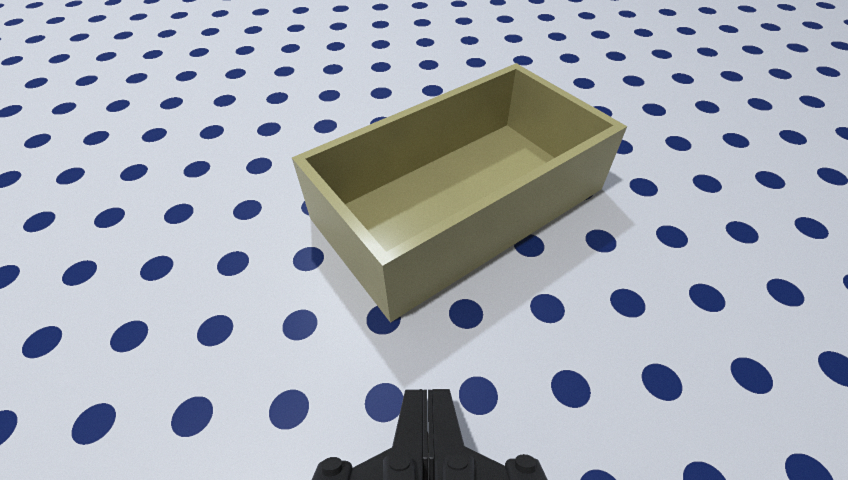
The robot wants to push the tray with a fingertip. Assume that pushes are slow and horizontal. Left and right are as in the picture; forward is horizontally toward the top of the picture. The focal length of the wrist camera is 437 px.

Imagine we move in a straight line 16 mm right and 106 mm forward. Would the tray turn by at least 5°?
Yes.

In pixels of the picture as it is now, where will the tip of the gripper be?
[460, 179]
